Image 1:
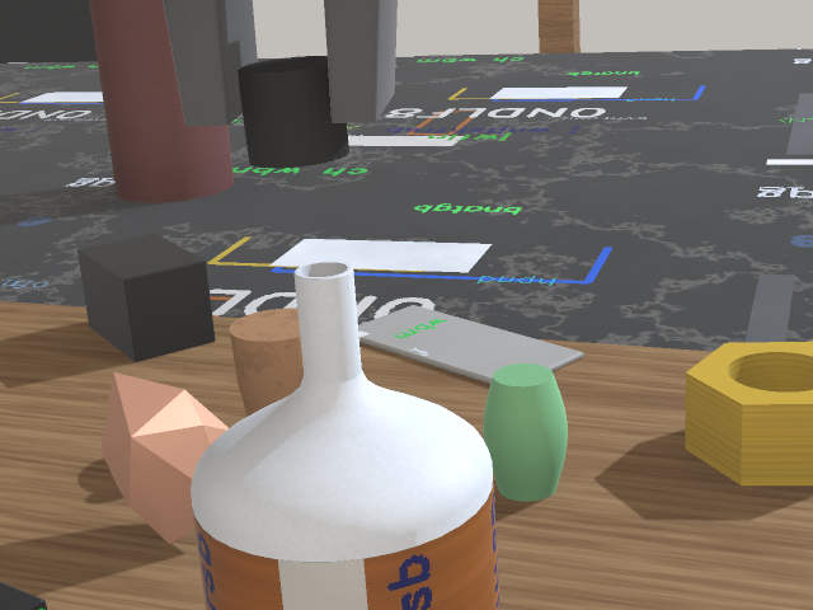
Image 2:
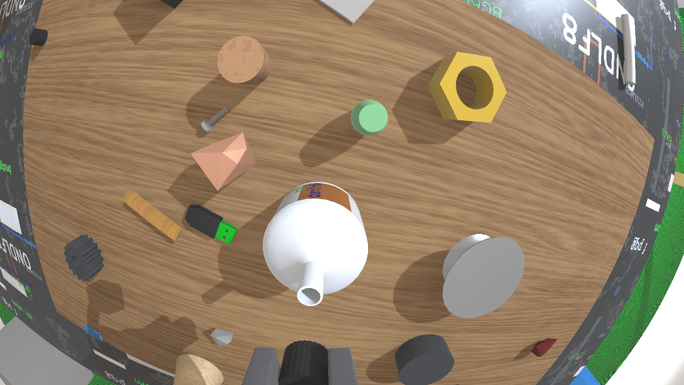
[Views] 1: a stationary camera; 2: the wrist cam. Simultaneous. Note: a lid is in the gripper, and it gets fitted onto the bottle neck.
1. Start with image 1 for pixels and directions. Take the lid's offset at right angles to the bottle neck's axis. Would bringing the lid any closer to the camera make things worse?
Yes
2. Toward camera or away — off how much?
10 mm toward the camera.
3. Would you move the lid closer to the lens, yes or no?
No
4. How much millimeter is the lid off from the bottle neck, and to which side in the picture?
2 mm to the left
